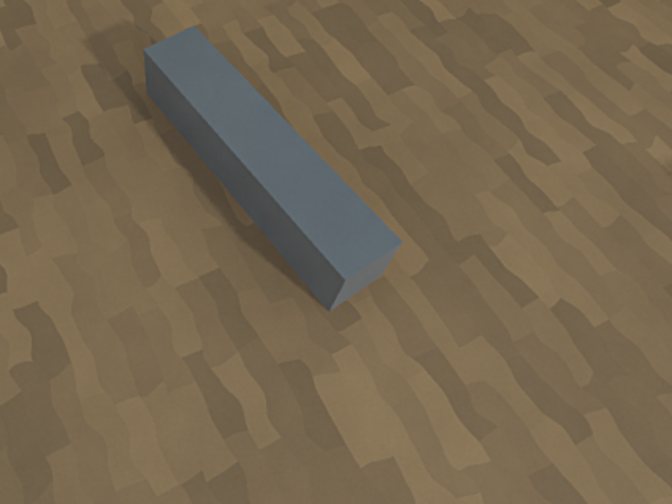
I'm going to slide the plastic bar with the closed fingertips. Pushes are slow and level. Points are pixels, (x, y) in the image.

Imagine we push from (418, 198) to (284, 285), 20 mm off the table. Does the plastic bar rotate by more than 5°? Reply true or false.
true
